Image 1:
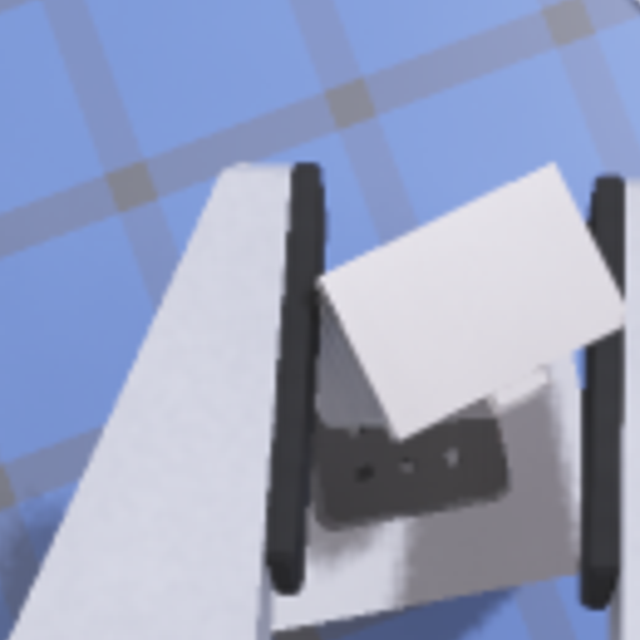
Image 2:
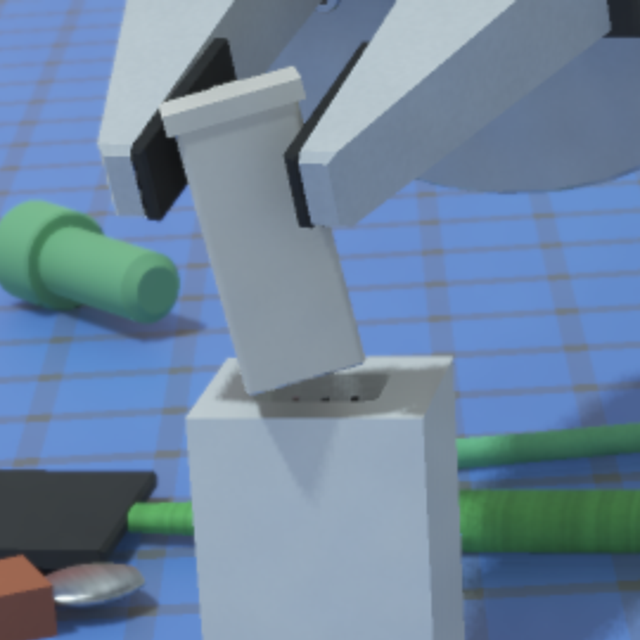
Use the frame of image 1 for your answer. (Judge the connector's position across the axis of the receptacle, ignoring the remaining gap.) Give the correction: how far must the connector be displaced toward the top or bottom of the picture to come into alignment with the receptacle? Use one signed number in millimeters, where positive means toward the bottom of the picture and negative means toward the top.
+7.3 mm
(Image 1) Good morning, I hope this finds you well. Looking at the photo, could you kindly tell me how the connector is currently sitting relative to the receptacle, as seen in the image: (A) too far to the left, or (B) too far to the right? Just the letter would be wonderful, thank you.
A
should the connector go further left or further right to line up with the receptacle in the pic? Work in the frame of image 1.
further right
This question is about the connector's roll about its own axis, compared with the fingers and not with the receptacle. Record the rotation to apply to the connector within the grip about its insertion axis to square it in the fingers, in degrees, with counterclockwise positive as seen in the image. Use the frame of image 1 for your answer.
-29.1°
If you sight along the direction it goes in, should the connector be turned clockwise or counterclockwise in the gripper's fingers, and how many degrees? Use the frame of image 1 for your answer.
Clockwise, 29.1 degrees
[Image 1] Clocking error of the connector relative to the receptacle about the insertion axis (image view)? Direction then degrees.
CCW 16.0 deg
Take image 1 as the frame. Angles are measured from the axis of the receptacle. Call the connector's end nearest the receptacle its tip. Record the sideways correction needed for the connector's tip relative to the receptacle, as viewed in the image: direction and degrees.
Right, 11.8°
